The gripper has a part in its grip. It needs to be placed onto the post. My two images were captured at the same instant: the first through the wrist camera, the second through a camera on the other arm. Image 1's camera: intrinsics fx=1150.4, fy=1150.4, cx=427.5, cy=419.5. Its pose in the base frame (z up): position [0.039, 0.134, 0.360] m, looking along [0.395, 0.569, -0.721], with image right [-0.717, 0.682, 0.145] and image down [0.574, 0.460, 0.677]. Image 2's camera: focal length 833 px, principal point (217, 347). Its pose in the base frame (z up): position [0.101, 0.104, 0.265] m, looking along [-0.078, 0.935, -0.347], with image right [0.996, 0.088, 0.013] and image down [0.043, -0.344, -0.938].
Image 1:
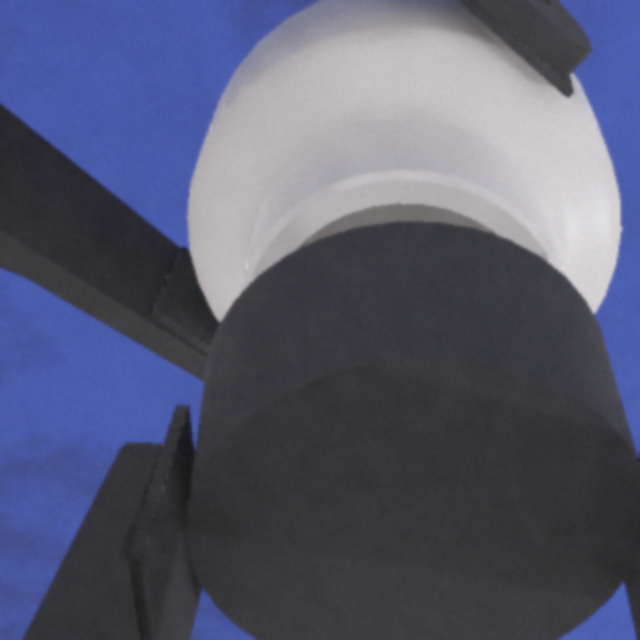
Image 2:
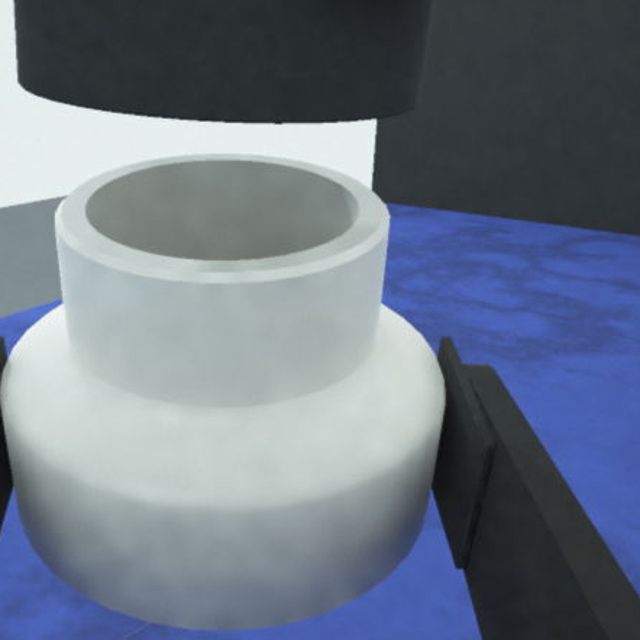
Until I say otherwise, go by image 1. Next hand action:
Swing the part's back end 3 degrees left and 6 degrees towards the camera, pivoting on its leading end. Then slide it straight on.
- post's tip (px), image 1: (405, 329)
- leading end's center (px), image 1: (408, 392)
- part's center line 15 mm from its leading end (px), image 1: (415, 482)
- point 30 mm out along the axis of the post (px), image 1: (405, 475)
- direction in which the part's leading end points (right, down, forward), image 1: [-0.06, -0.66, 0.75]
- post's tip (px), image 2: (222, 203)
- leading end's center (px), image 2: (219, 88)
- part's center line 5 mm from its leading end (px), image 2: (221, 43)
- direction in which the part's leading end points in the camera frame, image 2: [-0.05, 0.91, 0.42]
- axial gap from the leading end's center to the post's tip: 14.5 mm
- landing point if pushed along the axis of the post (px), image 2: (219, 202)
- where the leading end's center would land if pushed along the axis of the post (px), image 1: (407, 328)
